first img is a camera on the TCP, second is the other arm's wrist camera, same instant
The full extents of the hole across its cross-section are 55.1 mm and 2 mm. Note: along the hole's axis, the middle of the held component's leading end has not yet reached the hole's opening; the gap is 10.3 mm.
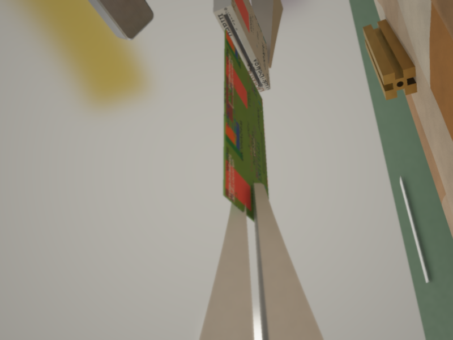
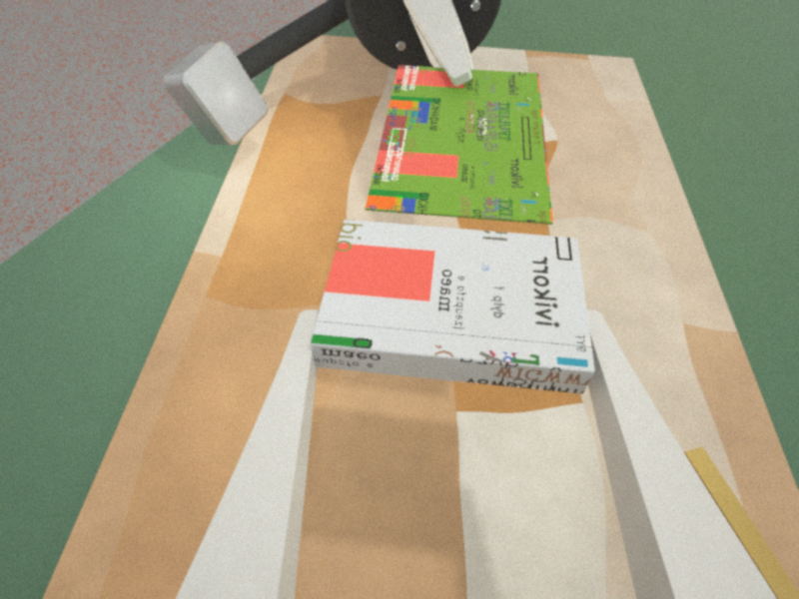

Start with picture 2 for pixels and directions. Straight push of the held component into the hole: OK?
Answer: Yes. It's lined up and straight, so guide it straight in.

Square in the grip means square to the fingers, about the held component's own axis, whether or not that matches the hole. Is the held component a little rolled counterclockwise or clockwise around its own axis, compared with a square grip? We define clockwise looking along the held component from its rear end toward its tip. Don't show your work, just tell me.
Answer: counterclockwise

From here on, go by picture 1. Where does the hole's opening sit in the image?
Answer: [245, 55]

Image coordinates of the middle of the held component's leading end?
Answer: [245, 68]

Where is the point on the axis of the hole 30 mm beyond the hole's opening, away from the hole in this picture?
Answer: [247, 97]

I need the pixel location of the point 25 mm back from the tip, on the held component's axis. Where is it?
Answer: [247, 104]

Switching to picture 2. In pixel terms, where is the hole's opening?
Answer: [457, 241]

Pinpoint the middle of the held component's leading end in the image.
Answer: [457, 216]

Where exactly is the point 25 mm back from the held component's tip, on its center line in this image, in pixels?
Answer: [461, 164]

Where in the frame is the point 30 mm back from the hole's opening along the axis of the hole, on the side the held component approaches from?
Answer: [462, 175]

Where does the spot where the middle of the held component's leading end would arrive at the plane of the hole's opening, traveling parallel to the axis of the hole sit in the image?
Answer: [455, 241]

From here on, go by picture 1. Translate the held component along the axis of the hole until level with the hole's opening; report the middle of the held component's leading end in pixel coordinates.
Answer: [245, 55]
